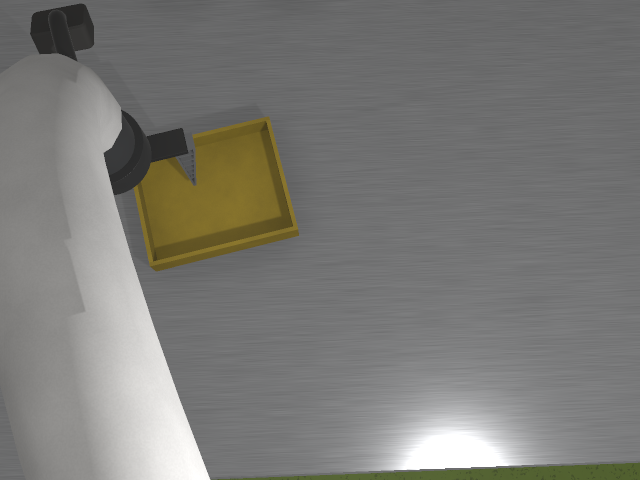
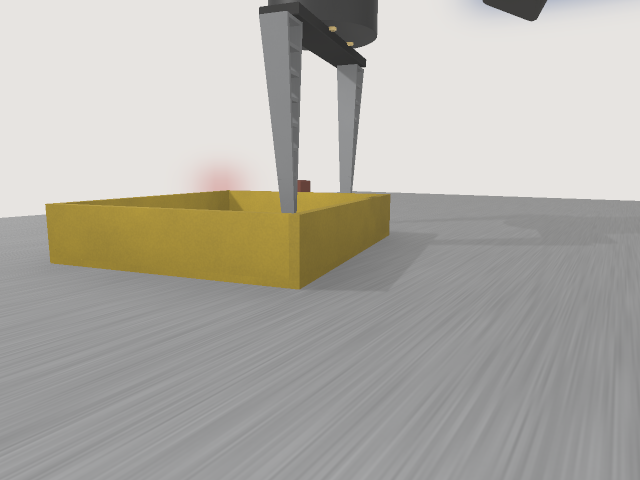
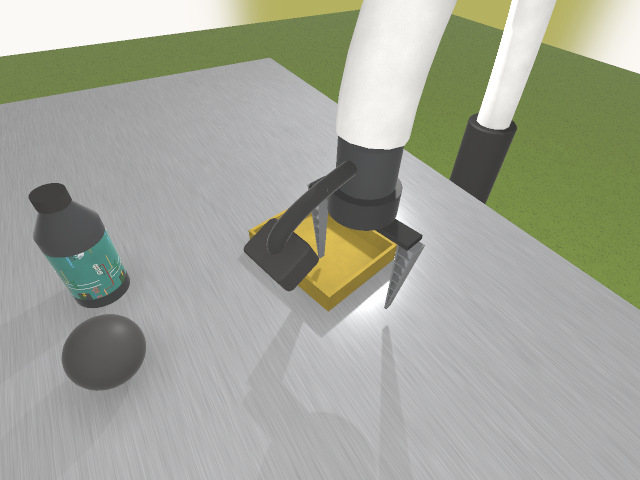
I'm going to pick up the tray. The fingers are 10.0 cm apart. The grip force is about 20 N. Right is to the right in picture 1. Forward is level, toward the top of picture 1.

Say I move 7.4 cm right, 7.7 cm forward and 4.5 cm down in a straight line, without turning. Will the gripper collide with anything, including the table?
Yes
